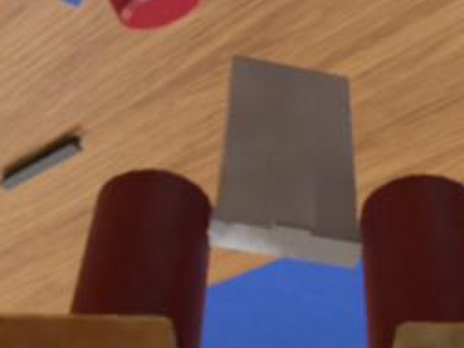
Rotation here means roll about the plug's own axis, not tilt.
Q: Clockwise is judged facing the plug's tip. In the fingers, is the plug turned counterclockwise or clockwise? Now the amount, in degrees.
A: 14° counterclockwise

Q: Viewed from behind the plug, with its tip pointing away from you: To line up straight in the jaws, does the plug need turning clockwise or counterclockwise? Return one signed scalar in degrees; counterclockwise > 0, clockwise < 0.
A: 14

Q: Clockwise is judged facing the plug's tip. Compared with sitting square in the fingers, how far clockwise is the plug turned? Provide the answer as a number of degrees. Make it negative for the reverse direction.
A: -14

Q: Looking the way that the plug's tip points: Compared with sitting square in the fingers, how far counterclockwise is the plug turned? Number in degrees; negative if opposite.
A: -14
